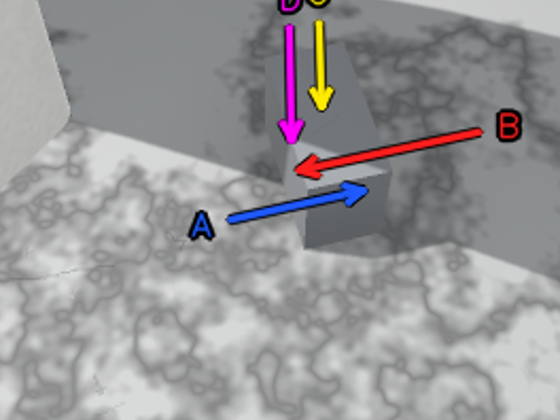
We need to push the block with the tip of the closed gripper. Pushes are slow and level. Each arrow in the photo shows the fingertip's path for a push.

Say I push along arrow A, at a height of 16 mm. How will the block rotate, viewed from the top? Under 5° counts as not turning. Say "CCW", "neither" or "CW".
CCW
